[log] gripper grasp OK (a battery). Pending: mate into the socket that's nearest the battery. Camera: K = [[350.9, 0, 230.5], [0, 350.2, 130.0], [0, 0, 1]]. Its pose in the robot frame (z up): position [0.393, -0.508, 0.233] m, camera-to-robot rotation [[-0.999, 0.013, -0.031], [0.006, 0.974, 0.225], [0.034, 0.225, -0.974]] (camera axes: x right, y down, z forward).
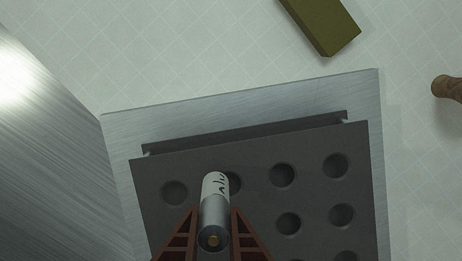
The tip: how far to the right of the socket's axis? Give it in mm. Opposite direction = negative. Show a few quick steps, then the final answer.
Tip at x=215, y=183, socket at x=228, y=185
Gap along the axis ≈ 9.4 mm
Pushed straight in, it lands at x=215, y=177
Its miss has a component of 12.4 px to the left
Scale that way ≈ 1.75 px/mm
Offset = 12.4 / 1.75 = 7.1 mm
So: -7.1
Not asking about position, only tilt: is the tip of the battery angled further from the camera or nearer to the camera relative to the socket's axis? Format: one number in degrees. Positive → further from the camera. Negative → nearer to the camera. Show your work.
Tip at x=215, y=183
50 mm back along its center line: x=213, y=239
If it were straight, that would be at x=214, y=228
The difference has a component of 11.1 px further from the camera
At about 2.23 px/mm, that's 11.1 / 2.23 = 5.0 mm
Its rear end leans asin(5.0 / 50) = 6° that way, so its tip points nearer to the camera
So: -6
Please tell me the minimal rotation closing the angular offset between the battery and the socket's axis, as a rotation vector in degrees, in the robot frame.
[6, -1, 0]
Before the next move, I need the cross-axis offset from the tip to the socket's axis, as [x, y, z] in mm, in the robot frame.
[-7.1, 5.1, 0.0]
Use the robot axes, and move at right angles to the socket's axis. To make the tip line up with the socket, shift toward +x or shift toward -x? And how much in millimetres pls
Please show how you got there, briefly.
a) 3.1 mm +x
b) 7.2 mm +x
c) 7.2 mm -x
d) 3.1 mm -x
Move to the right ≈ 7.1 mm, along [-1.00, -0.01, 0.00]
Move further from the camera ≈ 5.2 mm, along [-0.01, 1.00, 0.00]
x: 7.1 × -1.0 + 5.2 × -0.01 = -7.2 mm
So: c
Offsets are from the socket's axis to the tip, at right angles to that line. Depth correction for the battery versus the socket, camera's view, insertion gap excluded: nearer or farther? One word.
farther
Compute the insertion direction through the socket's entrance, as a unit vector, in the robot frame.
[0.00, 0.00, -1.00]
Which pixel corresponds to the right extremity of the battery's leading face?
x=228, y=182
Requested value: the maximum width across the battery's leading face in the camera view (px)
26
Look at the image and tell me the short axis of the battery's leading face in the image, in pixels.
23
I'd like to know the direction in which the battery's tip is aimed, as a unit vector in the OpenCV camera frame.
[-0.02, -0.32, 0.95]
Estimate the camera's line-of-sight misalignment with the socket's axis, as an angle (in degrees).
22
